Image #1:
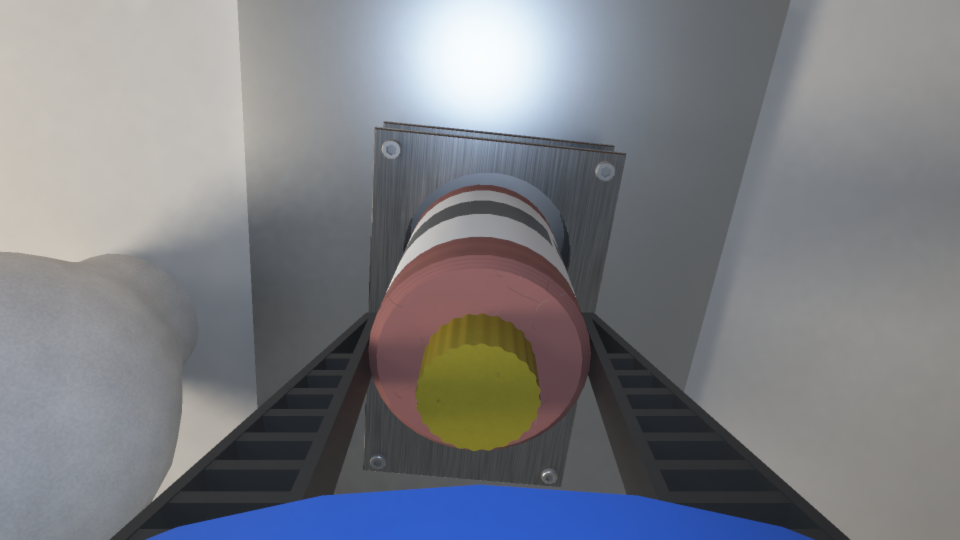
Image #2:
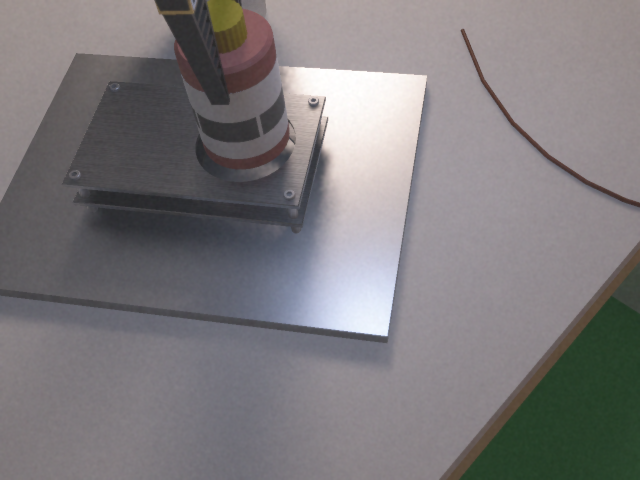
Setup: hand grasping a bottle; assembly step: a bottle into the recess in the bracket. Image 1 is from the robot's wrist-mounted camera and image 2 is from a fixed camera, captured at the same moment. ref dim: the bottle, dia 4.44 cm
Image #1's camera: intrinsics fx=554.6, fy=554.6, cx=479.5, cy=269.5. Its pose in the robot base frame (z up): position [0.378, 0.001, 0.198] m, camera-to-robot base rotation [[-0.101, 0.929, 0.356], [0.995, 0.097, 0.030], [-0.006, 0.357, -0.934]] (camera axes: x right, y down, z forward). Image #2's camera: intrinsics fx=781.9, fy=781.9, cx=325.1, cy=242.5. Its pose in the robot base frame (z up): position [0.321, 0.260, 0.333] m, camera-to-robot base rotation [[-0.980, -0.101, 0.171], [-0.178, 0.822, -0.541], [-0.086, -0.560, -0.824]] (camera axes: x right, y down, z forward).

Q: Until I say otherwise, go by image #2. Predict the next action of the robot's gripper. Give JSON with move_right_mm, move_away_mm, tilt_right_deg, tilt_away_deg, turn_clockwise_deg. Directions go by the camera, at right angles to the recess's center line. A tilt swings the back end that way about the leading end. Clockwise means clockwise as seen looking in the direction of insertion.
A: {"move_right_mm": -1.2, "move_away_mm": -0.9, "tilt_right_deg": 0, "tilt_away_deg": 0, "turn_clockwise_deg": 0}
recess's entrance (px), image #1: [486, 255]
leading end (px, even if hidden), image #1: [482, 254]
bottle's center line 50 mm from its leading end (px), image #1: [480, 327]
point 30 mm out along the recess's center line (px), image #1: [487, 294]
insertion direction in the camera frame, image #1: [0.01, -0.36, 0.93]
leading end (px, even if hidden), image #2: [247, 138]
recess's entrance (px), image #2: [245, 142]
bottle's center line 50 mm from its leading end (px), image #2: [229, 64]
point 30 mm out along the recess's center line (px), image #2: [234, 100]
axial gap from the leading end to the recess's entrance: 1 mm
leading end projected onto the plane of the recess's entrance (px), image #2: [247, 140]
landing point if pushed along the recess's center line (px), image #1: [482, 253]
